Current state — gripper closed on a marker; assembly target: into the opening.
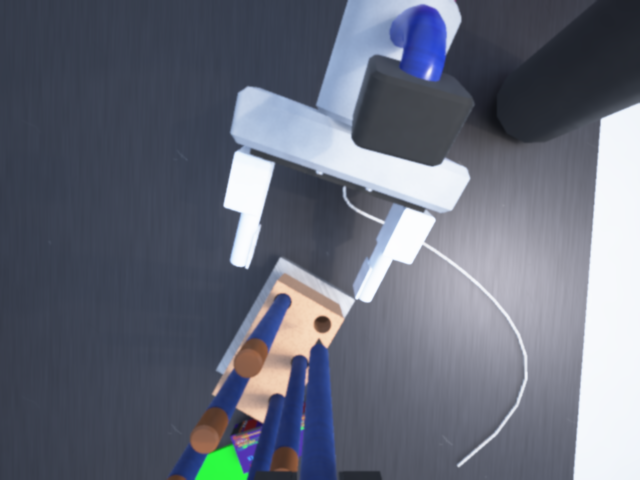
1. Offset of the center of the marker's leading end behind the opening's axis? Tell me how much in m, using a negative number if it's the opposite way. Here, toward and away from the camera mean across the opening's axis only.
0.0033
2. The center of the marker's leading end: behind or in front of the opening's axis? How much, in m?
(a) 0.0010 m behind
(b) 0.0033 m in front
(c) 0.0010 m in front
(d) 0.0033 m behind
d
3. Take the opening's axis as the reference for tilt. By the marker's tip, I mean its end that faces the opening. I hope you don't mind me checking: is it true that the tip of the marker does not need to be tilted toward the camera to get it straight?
Yes
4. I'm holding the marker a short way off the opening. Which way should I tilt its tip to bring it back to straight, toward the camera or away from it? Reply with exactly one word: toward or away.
away
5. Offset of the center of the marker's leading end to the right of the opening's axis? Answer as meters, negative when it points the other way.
-0.0028
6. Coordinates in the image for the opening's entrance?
(322, 324)
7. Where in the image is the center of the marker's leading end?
(318, 338)
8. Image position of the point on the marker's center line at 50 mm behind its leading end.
(318, 373)
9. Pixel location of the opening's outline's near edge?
(322, 315)
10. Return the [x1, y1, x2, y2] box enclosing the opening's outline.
[313, 315, 331, 333]
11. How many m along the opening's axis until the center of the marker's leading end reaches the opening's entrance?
Can't tell exactly from this far: roughly 0.0080 to 0.0330 m. A closer look would settle it.
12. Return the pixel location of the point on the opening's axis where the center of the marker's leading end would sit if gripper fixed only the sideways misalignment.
(322, 334)
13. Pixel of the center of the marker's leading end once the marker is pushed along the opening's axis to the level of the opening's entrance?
(318, 328)
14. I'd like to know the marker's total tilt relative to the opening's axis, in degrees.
2°
